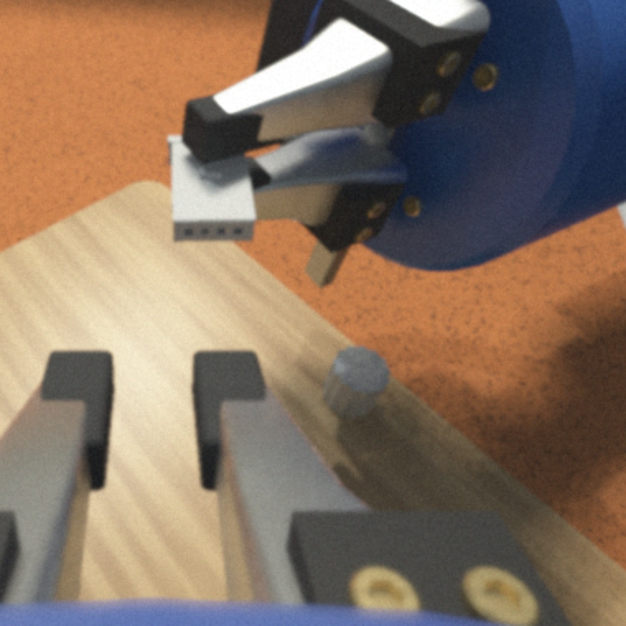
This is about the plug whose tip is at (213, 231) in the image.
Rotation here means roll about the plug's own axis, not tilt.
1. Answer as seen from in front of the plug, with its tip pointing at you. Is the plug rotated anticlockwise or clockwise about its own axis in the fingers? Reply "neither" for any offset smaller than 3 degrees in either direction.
anticlockwise

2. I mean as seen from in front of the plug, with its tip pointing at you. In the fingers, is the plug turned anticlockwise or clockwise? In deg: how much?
anticlockwise, 6 degrees

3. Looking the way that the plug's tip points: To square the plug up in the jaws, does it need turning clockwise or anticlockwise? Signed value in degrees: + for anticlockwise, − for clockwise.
6
